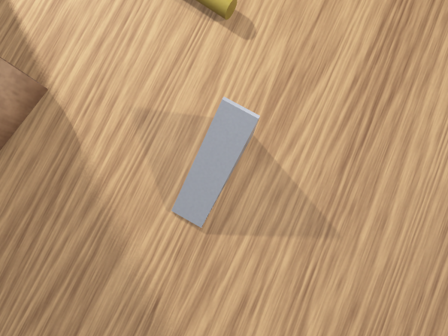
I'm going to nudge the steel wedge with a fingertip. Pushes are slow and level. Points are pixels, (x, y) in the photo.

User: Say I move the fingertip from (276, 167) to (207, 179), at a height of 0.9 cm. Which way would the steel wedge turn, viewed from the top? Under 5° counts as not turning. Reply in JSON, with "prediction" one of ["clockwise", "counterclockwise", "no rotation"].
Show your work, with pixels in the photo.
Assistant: In the photo, it goes mostly left.
The center of mass is at (220, 154).
The push's line passes below the center of mass.
Pushing left, below the center of mass, turns it clockwise.
Answer: {"prediction": "clockwise"}
